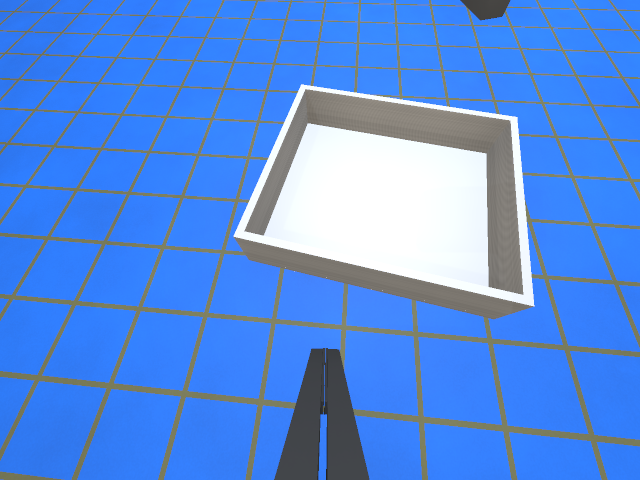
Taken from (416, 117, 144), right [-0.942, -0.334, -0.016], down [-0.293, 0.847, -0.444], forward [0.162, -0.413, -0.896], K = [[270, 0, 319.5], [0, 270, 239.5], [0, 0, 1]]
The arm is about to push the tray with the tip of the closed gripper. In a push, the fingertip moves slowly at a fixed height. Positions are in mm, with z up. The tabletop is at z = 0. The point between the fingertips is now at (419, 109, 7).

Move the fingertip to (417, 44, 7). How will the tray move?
It slides along with almost no turn.
